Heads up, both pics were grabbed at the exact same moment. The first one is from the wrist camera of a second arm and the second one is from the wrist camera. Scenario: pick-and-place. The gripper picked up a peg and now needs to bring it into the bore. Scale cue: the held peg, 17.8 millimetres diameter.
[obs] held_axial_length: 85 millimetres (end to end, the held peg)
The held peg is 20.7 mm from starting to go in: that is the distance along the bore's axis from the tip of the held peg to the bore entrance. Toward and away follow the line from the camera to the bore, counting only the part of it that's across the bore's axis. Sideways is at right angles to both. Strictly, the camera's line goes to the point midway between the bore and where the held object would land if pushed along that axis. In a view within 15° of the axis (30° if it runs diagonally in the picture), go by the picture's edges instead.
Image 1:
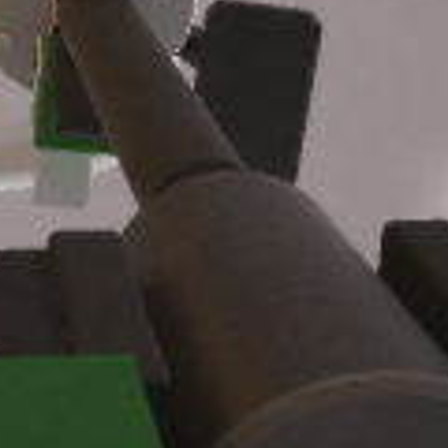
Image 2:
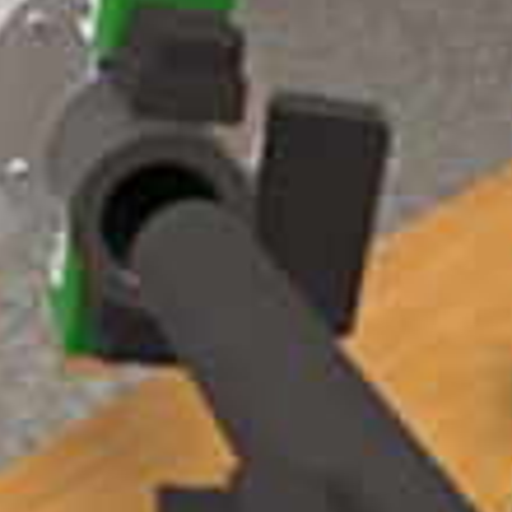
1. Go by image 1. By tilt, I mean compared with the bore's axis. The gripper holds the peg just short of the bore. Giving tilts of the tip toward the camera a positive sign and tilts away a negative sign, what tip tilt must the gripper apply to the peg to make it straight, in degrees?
+8°
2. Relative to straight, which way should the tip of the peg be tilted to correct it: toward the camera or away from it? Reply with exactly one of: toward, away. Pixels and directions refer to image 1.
toward
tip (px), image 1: (203, 210)
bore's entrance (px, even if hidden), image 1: (225, 280)
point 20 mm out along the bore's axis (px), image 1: (189, 212)
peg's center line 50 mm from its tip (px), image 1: (127, 71)
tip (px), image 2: (188, 256)
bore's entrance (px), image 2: (163, 224)
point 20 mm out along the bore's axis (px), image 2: (185, 269)
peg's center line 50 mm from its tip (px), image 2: (321, 447)
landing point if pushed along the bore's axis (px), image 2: (166, 211)
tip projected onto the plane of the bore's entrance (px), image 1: (242, 280)
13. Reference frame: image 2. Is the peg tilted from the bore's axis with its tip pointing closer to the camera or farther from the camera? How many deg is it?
closer, 7 deg
